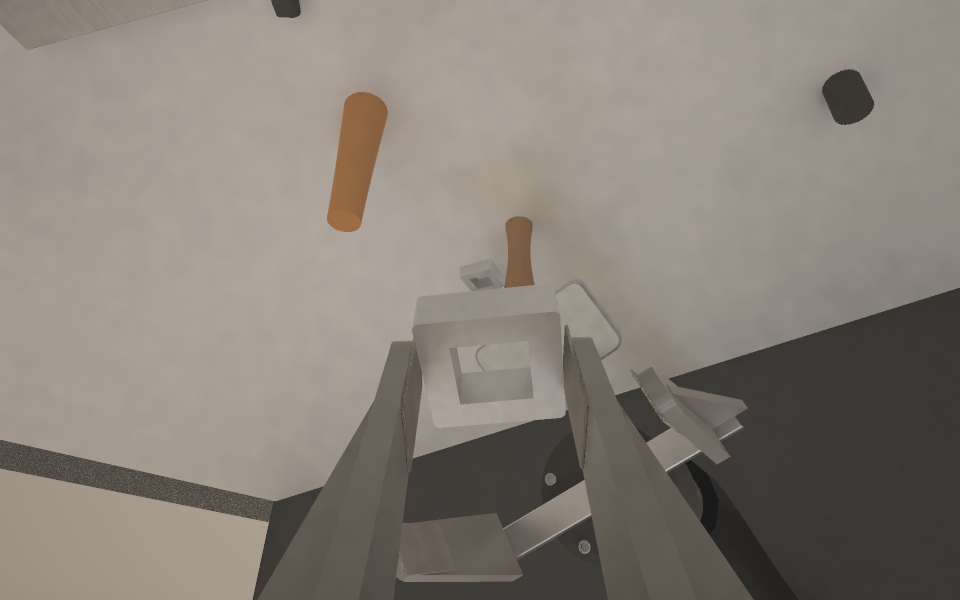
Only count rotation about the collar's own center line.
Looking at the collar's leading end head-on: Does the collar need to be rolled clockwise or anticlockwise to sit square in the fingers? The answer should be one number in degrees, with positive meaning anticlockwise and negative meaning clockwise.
6

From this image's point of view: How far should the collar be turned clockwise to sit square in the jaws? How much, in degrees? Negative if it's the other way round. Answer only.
6

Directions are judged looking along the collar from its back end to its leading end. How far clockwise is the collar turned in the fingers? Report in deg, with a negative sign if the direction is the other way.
-6

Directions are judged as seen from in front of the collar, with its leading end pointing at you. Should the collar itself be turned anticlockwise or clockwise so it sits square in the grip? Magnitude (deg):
6° anticlockwise
